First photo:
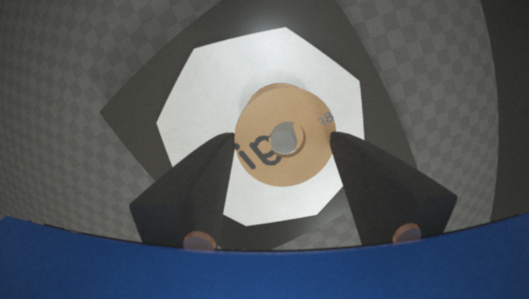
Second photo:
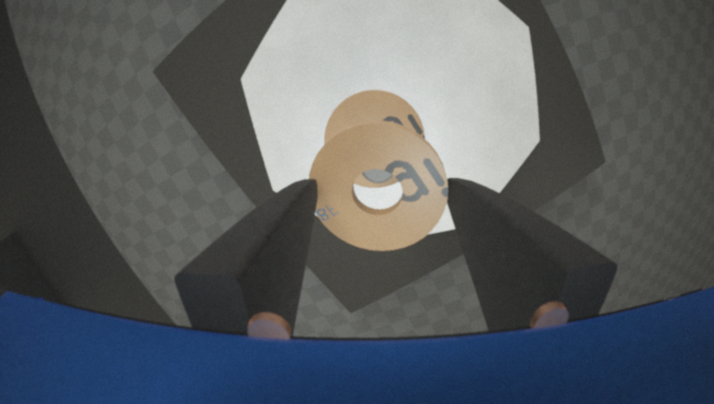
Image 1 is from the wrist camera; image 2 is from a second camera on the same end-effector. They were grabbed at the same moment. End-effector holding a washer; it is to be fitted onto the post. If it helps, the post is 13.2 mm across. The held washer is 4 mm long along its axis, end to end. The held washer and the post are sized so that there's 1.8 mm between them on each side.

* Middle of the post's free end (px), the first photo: (284, 143)
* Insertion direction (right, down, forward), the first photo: [0.02, -0.40, 0.92]
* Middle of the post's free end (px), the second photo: (378, 166)
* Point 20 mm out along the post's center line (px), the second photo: (381, 187)

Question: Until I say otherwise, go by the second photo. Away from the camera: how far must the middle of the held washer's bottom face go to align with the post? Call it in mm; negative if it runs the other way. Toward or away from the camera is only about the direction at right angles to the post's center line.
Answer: -5.4

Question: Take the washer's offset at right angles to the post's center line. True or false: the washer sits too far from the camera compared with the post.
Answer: True
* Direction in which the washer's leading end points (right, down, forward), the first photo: [-0.13, -0.33, 0.94]
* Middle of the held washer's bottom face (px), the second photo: (378, 187)
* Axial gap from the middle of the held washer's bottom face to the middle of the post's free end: 5.4 mm
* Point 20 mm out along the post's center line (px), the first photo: (286, 162)
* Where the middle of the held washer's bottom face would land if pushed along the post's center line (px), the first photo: (284, 133)

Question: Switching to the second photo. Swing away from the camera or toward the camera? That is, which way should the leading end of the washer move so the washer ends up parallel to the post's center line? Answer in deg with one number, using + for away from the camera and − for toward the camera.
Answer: 3.2

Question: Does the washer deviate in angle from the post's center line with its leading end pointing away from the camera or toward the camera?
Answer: Toward
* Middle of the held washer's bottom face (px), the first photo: (285, 137)
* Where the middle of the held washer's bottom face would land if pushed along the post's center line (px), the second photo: (377, 181)

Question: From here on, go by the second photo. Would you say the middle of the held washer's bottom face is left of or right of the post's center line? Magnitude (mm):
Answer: Left, 1.0 mm

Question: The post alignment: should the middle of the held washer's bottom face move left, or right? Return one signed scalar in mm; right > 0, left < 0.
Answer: 1.0

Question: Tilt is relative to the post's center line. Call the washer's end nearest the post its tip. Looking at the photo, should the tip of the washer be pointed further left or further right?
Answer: It should be pointed further left.

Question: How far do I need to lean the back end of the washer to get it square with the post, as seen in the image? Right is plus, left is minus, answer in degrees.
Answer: 8.9°
